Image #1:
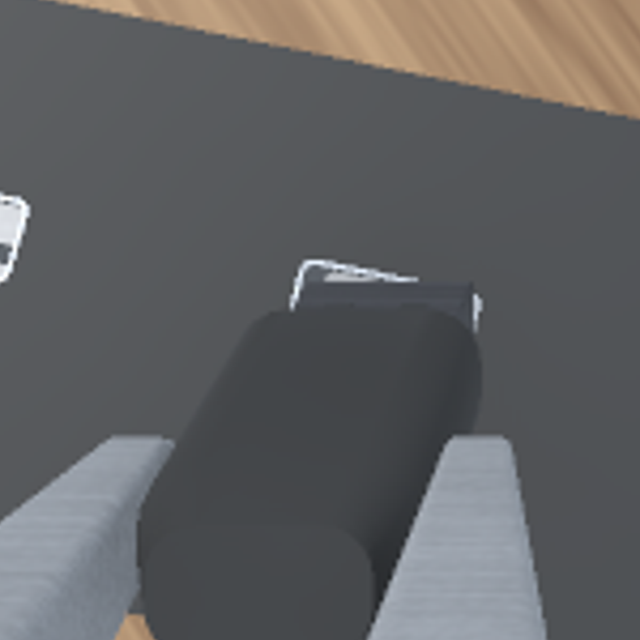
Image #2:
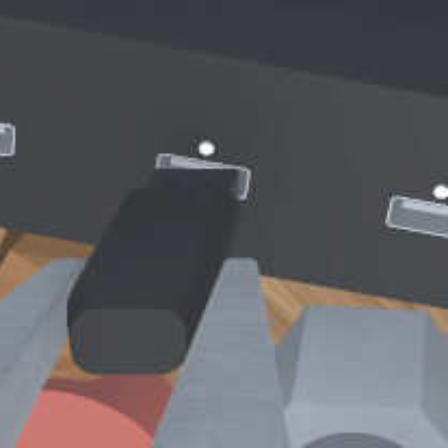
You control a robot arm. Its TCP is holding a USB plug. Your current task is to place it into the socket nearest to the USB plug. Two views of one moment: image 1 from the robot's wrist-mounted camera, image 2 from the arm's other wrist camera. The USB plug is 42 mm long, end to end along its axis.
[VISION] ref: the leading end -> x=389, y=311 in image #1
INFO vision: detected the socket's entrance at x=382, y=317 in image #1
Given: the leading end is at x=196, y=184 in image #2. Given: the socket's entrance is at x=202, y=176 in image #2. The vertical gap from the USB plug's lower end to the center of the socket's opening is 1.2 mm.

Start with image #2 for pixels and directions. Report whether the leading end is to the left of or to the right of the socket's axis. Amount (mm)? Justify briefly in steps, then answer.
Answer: Leading end at x=196, y=184, socket at x=202, y=176
Gap along the axis ≈ 1.2 mm
Pushed straight in, it lands at x=198, y=178
Its miss has a component of 3.2 px to the left
Scale that way ≈ 7.06 px/mm
Offset = 3.2 / 7.06 = 0.5 mm
Answer: 0.5 mm left
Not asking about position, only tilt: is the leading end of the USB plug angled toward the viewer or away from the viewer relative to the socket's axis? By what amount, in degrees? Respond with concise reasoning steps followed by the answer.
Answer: If it were straight, the USB plug would be seen about 46° from end-on
It's seen about 24° from end-on
Its tail end leans 46 - 24 = 22° toward the viewer, so its leading end points away from the viewer
Answer: 22° away
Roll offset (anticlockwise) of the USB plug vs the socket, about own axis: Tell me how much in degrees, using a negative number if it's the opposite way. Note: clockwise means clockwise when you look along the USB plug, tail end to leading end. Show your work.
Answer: Across its leading end, its midline runs from x=154, y=184 to x=239, y=184
Matched to the socket, that would run from x=155, y=175 to x=238, y=192
So it's rolled about 11° anticlockwise
Answer: 11
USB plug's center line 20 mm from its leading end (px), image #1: x=335, y=426
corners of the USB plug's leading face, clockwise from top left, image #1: x=305, y=279, x=473, y=279, x=473, y=343, x=305, y=343
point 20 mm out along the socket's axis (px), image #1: x=348, y=308
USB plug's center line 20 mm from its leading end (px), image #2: x=168, y=248
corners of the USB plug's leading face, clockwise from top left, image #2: x=154, y=168, x=239, y=168, x=239, y=200, x=154, y=199
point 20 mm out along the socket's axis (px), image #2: x=169, y=291
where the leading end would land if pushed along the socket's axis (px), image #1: x=391, y=312
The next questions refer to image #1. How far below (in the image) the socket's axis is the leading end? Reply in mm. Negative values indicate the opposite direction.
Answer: -0.4
